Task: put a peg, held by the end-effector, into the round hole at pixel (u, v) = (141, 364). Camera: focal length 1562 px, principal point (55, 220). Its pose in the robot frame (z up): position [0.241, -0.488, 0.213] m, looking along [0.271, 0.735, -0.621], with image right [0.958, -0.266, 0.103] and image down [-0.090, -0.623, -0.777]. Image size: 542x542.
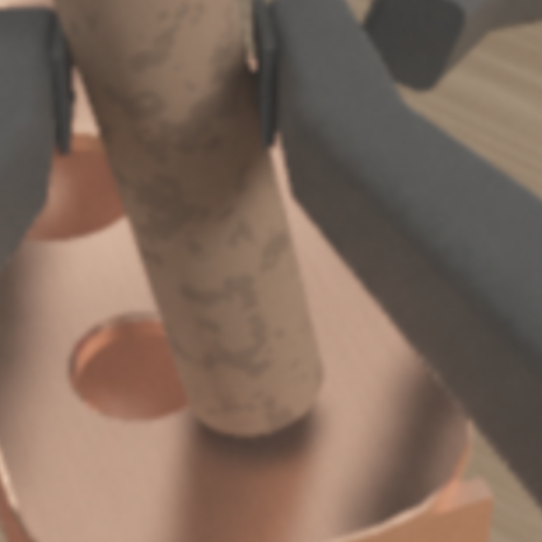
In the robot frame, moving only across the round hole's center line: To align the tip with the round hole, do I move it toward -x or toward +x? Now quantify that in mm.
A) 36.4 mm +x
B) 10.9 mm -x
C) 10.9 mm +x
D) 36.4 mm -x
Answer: B
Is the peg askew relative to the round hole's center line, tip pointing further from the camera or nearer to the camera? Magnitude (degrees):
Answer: further, 1.2°
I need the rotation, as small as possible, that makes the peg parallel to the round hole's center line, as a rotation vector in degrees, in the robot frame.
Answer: [1, 9, 0]
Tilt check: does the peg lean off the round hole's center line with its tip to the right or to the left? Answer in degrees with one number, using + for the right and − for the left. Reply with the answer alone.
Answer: 9.0
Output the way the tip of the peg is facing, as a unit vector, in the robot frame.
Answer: [0.37, -0.02, -0.93]
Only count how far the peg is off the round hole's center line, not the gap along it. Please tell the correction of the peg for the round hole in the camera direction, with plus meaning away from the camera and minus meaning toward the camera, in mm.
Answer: +6.6 mm
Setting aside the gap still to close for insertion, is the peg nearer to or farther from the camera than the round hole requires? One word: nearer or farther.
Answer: nearer
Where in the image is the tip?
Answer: (253, 379)
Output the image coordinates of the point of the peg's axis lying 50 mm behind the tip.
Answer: (161, 57)
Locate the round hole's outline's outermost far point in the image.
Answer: (139, 316)
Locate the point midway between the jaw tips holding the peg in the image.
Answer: (162, 48)
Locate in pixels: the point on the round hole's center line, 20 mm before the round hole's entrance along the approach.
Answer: (128, 248)
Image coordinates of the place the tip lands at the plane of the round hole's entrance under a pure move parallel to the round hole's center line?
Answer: (254, 397)
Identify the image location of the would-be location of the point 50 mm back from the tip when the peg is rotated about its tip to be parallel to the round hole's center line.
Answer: (240, 39)
